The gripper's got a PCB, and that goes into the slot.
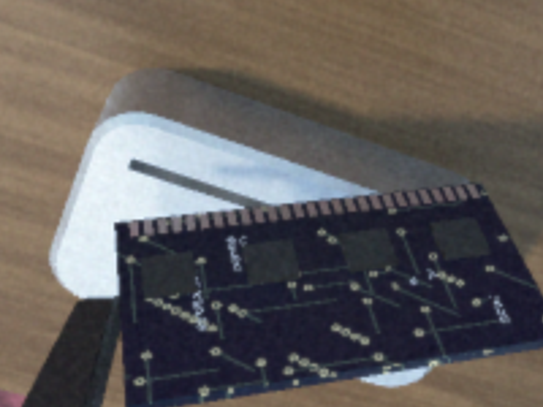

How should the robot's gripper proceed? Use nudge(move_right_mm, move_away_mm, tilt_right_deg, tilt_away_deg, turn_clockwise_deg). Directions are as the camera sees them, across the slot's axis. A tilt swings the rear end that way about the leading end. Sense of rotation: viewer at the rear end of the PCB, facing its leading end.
nudge(-1.2, 9.6, -13, -4, 21)
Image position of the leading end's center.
(306, 204)
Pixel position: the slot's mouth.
(297, 219)
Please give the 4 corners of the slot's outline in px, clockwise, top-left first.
(133, 158), (453, 265), (448, 274), (129, 169)
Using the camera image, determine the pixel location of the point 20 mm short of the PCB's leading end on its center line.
(333, 291)
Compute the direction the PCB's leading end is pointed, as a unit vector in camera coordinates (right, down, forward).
[-0.29, -0.53, 0.80]
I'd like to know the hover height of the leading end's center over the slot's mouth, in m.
0.010 m
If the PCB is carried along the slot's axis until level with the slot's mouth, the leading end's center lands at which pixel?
(308, 170)
